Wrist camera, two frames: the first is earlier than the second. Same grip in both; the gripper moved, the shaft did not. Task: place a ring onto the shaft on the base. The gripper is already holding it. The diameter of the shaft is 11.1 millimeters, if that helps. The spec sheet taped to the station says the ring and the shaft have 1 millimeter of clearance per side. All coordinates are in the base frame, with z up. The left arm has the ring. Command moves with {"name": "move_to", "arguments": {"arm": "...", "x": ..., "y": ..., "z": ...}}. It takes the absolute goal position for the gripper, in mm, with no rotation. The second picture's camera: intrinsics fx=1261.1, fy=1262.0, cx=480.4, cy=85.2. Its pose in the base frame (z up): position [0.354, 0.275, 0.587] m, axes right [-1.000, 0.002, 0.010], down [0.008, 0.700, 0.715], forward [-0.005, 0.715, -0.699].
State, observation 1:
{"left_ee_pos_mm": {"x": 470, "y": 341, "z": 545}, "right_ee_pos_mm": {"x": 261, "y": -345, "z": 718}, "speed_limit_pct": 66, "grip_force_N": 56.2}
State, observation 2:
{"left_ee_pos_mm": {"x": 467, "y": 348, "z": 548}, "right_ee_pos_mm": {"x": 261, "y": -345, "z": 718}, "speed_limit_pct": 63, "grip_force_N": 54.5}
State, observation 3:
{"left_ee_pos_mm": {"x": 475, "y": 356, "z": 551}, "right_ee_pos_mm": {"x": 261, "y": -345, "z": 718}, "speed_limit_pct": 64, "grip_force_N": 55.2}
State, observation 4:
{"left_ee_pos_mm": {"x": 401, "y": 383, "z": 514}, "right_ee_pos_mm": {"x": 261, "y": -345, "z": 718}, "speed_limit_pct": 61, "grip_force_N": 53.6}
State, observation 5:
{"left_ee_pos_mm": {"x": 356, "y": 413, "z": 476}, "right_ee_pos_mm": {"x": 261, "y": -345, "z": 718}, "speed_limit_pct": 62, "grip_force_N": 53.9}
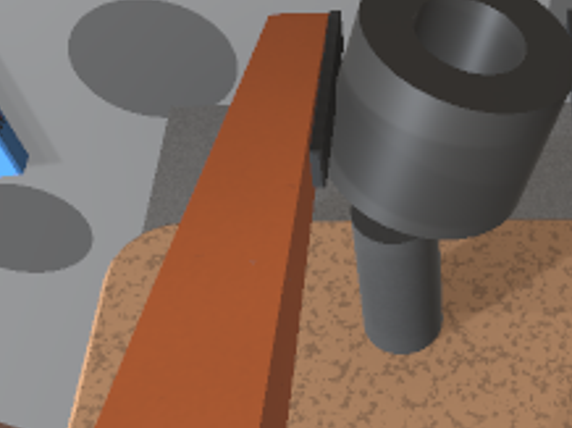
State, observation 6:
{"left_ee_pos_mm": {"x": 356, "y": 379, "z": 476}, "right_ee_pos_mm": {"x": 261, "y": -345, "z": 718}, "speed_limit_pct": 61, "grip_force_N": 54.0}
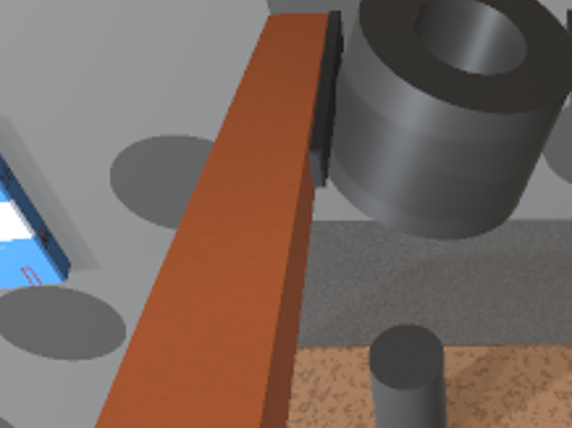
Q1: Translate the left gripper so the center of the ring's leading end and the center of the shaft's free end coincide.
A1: {"name": "move_to", "arguments": {"arm": "left", "x": 360, "y": 422, "z": 476}}
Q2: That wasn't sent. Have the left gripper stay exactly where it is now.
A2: {"name": "move_to", "arguments": {"arm": "left", "x": 356, "y": 379, "z": 476}}
